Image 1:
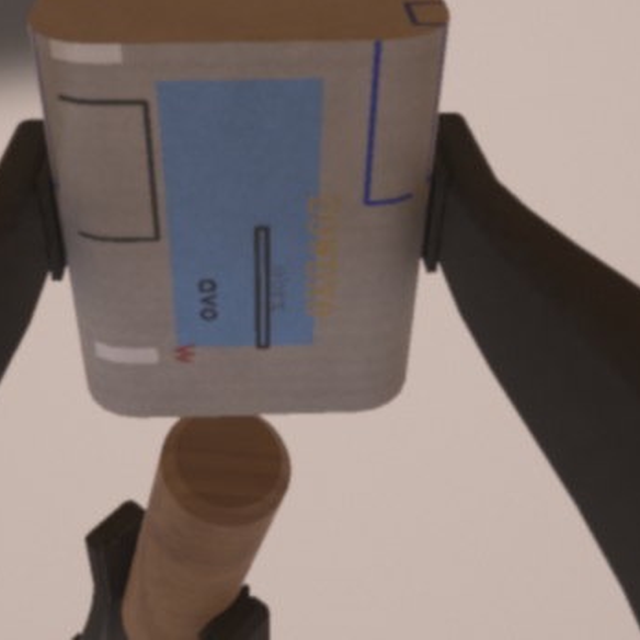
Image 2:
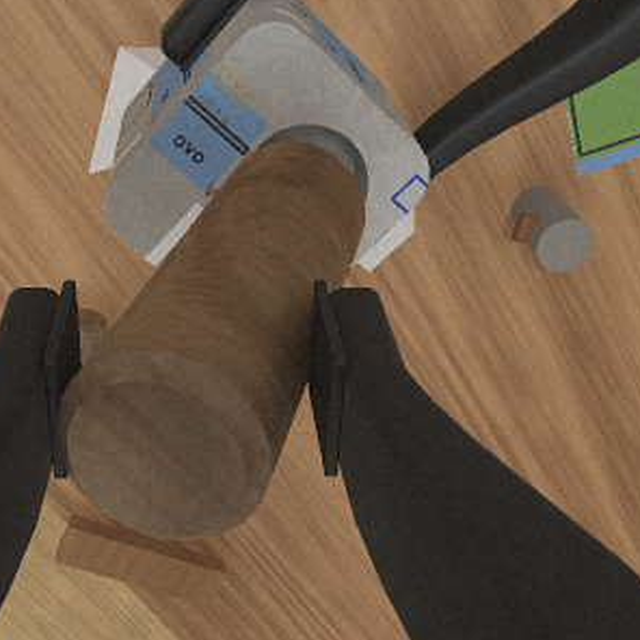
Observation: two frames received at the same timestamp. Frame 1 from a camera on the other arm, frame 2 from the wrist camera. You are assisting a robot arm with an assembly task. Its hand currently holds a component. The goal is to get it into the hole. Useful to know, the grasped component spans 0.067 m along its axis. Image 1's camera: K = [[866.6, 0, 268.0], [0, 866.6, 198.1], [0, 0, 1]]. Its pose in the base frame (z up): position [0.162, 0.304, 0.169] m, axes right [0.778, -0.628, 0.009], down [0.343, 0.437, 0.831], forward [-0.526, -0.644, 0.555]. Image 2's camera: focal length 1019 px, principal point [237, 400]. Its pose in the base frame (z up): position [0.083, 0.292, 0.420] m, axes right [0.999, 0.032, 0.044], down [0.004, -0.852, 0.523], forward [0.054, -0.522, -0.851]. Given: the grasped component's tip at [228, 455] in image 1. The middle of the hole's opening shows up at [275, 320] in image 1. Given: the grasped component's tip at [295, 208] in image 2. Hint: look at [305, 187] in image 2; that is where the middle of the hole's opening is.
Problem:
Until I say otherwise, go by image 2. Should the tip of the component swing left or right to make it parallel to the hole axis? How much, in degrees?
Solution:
Left, 15°

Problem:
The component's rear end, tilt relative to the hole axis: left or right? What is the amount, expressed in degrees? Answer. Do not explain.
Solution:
Left, 15°

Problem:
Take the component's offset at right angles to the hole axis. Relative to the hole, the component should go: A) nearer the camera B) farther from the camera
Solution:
B

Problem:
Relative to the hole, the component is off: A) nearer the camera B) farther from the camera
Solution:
A

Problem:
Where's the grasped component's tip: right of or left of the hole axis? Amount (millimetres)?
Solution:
Left, 2 mm

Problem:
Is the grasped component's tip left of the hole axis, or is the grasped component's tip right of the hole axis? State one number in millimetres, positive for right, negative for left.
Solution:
-2
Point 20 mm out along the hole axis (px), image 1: [274, 417]
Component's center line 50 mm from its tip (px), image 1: [183, 581]
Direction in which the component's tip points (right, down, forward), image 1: [0.21, -0.70, -0.68]
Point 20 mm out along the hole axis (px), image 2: [317, 231]
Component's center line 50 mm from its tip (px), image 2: [204, 373]
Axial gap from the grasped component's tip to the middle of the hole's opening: 27 mm
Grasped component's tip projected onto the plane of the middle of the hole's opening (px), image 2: [281, 152]
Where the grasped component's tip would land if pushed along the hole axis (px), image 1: [224, 329]

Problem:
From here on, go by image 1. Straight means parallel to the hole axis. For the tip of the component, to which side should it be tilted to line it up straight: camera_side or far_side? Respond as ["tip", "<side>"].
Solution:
["tip", "far_side"]

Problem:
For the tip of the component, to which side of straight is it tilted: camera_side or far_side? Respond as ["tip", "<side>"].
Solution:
["tip", "camera_side"]
